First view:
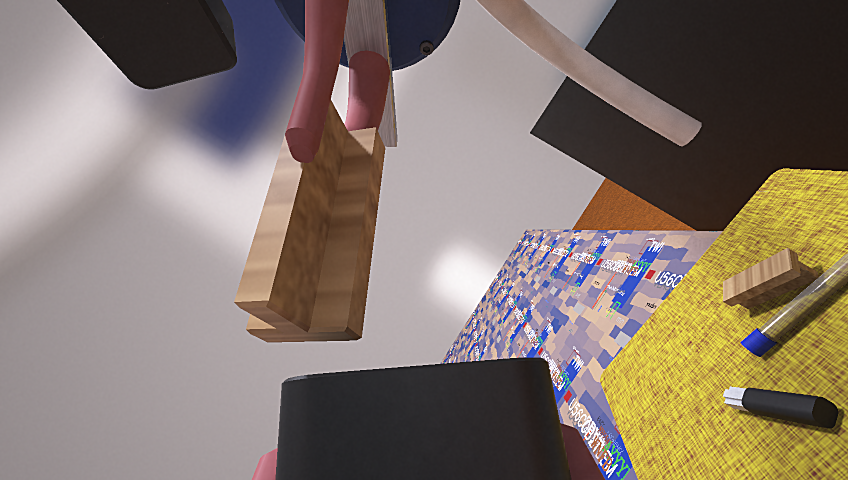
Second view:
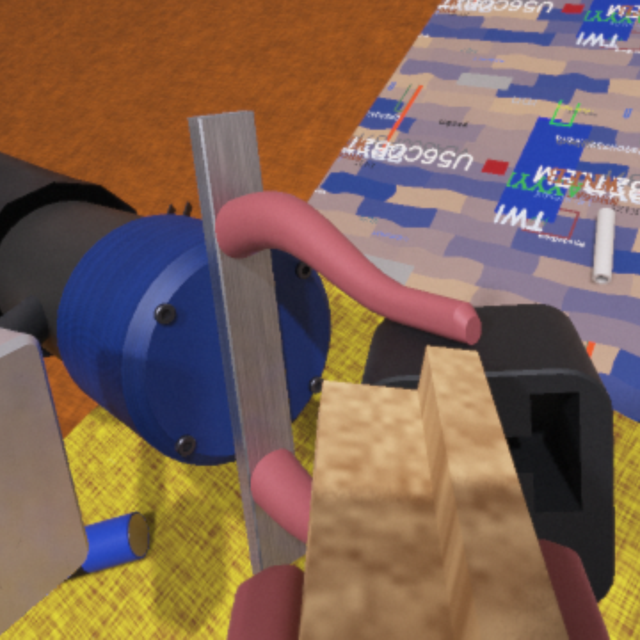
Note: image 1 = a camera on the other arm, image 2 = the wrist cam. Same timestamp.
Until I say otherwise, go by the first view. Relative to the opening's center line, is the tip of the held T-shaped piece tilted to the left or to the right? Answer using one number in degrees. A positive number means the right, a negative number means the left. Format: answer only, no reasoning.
-8.0
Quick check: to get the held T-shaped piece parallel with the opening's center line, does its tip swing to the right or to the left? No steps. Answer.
right
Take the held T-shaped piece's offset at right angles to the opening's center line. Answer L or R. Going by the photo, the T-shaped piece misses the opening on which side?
L
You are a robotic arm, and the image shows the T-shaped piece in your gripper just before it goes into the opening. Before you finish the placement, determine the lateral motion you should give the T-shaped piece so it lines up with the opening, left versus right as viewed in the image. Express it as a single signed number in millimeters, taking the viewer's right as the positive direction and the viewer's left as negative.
+17.7 mm
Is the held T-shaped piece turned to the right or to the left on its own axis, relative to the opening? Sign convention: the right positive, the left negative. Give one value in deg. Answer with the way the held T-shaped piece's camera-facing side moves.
-13.7
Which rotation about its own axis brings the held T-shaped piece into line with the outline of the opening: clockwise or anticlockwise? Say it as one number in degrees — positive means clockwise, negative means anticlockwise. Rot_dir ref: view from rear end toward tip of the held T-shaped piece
-13.7
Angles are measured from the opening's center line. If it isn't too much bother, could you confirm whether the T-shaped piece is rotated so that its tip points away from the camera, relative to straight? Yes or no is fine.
No
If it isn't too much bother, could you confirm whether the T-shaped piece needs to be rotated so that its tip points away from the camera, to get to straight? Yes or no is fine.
Yes
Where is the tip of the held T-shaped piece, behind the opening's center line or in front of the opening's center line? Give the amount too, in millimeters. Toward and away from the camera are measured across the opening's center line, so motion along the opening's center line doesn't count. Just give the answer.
14.4 mm in front
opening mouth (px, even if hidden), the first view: (379, 381)
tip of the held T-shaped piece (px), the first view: (285, 326)
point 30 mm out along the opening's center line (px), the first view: (375, 249)
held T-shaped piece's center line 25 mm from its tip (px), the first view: (311, 209)
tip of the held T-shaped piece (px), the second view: (392, 403)
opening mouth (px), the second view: (513, 455)
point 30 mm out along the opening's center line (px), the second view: (540, 598)
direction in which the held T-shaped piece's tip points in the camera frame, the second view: [-0.06, -0.33, 0.94]
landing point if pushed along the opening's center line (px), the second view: (396, 375)
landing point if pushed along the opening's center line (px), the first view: (281, 381)
